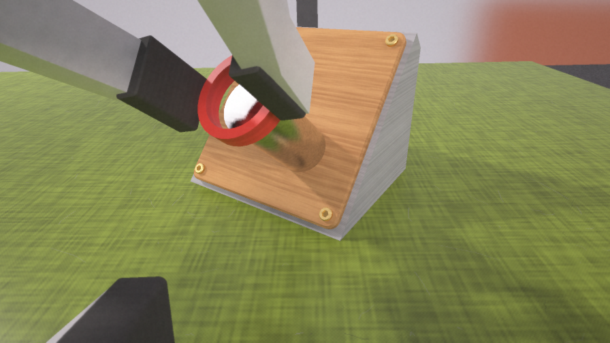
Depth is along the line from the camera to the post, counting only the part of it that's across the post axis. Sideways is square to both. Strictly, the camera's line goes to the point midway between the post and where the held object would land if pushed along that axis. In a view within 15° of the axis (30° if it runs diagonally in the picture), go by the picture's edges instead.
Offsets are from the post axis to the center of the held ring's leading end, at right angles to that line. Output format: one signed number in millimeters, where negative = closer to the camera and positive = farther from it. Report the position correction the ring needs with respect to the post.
5.9
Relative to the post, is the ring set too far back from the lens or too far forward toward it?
Too far forward toward the lens, 5.9 mm.
